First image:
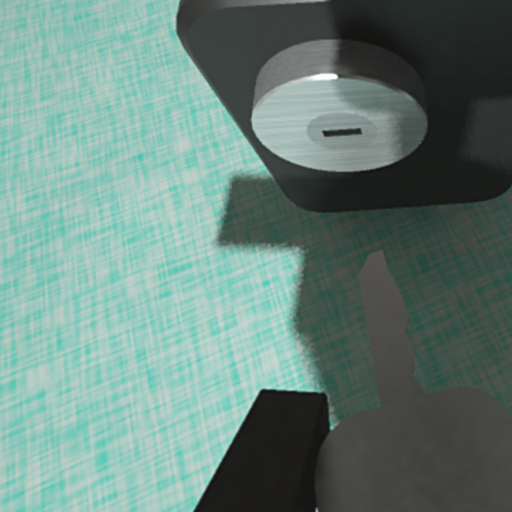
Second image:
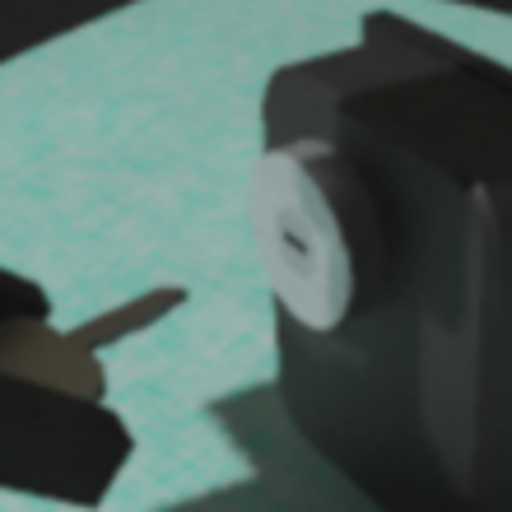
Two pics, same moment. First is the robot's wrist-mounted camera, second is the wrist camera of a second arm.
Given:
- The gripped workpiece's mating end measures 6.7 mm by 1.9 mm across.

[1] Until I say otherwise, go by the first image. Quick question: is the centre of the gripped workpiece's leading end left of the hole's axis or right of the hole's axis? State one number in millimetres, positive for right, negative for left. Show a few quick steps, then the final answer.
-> Tip at (377, 253), hole at (342, 132)
Gap along the axis ≈ 24.2 mm
Pushed straight in, it lands at (373, 122)
Its miss has a component of 31.2 px right
Scale that way ≈ 5.58 px/mm
Offset = 31.2 / 5.58 = 5.6 mm
Final answer: 5.6
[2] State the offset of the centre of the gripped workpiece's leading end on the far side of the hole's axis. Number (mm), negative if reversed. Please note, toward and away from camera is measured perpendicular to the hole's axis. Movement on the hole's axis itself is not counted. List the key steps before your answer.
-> The first image: tip at (377, 253), hole at (342, 132)
The second image: tip at (184, 292), hole at (295, 242)
Let g be the gap along the axis, d the offset away from the first image's camera, and s the offset to the right in the first image
s ≈ 5.6 mm
In the first image it looks 18.5 mm out along the axis: 0.84 g + 0.54 d - 0.02 s = 18.5
In the second image it looks 1.4 mm across the axis (down is positive): 0.74 d + 0.68 s = 1.4
Solving: g = 24.2 mm, d = -3.3 mm
Final answer: -3.3
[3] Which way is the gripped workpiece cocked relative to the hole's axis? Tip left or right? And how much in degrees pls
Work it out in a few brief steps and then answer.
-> Tip at (377, 253)
30 mm back along its center line: (422, 479)
If it were straight, that would be at (383, 485)
The difference has a component of 38.7 px right
At about 8.02 px/mm, that's 38.7 / 8.02 = 4.8 mm
Its back end leans asin(4.8 / 30) = 9° that way, so its tip points left
Final answer: left, 9 degrees
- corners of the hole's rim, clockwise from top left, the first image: (321, 130), (360, 127), (362, 134), (324, 137)
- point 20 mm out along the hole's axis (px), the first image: (341, 235)
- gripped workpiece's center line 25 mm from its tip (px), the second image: (51, 359)
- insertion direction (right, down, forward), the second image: [0.81, -0.36, 0.46]
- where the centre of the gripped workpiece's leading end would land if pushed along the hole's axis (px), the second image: (314, 244)
